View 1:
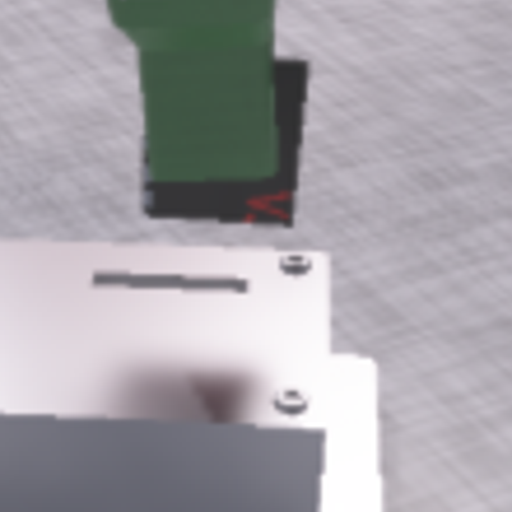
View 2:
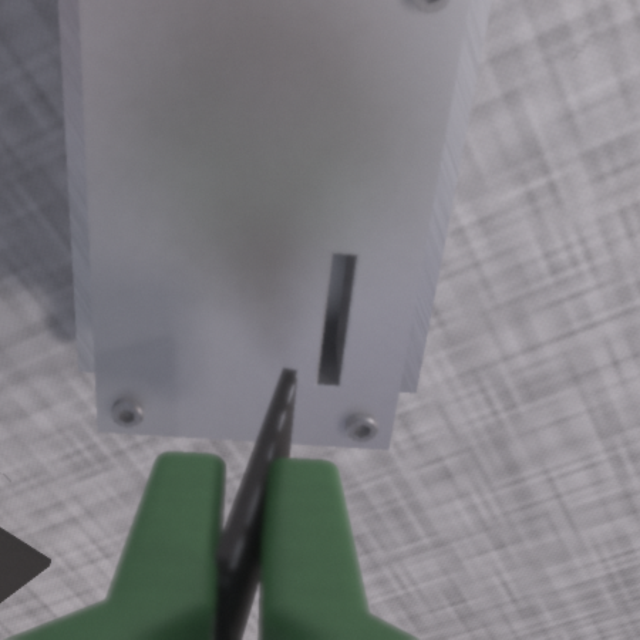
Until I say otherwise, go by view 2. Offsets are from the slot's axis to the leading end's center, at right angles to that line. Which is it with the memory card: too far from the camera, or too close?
Too far from the camera, 6.8 mm.
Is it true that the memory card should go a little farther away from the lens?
No
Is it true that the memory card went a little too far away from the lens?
Yes
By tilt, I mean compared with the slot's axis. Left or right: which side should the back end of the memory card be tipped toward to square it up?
Right
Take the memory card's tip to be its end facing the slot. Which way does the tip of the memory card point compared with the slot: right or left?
Right
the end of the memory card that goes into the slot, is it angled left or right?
right
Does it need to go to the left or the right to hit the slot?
right
